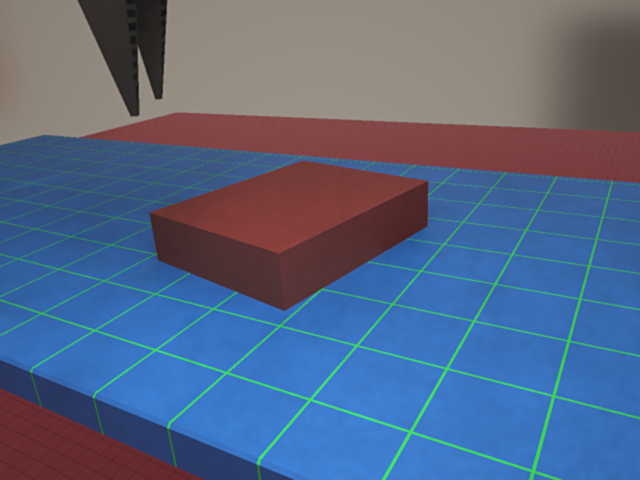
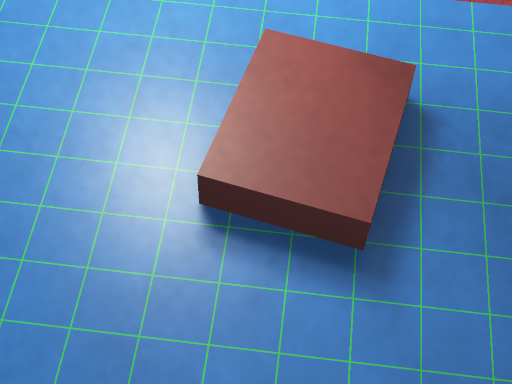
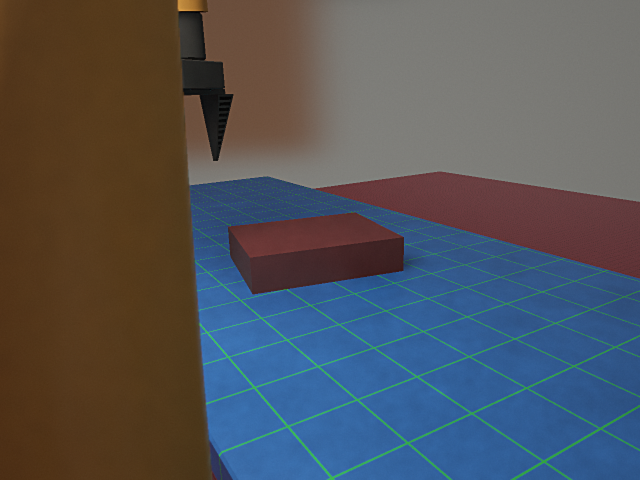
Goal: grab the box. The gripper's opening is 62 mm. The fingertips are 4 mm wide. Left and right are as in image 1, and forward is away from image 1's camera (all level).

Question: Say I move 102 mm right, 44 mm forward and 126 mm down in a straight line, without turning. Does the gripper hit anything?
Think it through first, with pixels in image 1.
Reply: Path of the gripper's tip: (148, 106) to (324, 254)
Height above the table: 144 mm to 18 mm
After 134 mm, a finger hits the box at (296, 214).
Answer: Yes
